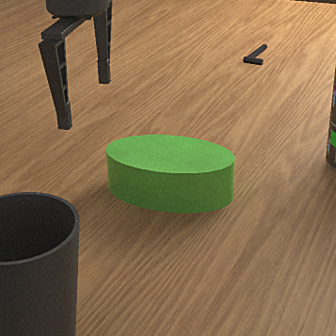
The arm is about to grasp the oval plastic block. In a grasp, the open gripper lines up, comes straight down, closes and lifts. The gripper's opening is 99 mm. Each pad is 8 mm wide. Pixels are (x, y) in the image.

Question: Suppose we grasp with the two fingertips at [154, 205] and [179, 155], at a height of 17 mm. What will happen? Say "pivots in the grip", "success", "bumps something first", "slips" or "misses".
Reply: success
